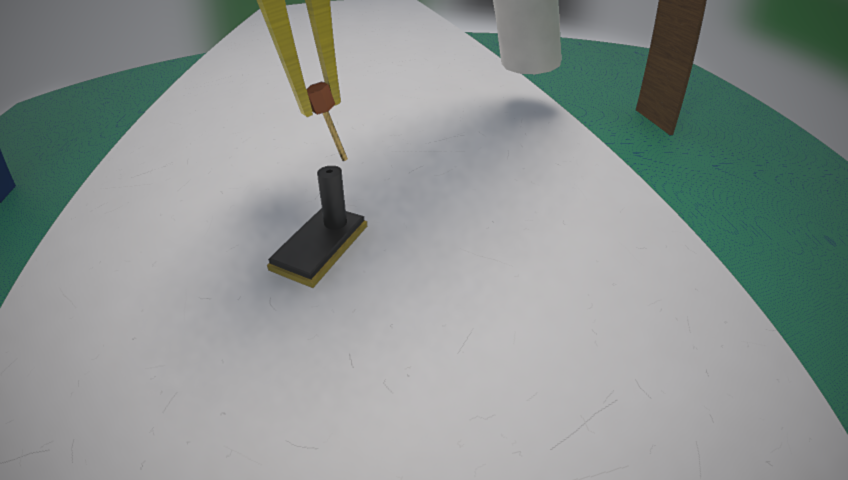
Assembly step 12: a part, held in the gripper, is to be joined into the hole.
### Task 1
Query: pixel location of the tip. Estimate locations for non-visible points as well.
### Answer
(344, 159)

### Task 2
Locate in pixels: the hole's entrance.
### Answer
(329, 171)

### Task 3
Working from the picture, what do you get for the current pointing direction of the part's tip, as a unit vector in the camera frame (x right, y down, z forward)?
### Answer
[0.21, 0.67, 0.71]

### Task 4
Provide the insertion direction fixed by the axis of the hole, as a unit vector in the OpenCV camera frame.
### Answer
[-0.02, 0.78, 0.63]

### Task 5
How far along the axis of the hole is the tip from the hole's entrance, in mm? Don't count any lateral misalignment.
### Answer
2.8 mm

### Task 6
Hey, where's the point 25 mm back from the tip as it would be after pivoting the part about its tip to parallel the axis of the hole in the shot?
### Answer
(342, 127)

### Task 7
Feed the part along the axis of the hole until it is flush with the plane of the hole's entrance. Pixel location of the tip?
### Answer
(345, 162)

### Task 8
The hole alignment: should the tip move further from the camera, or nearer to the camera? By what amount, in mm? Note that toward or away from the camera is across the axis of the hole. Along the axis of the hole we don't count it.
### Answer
10.0 mm nearer

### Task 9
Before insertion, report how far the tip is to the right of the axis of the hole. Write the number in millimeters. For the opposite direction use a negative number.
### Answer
11.7

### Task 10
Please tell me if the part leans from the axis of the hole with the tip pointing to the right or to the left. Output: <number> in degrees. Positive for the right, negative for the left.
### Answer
15.0

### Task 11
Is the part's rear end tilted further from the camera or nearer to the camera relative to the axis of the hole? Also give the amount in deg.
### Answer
4.8° nearer

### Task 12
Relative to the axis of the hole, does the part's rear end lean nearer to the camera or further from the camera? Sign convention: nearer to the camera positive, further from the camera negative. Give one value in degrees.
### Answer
4.8

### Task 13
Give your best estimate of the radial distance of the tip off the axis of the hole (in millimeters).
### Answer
15.4
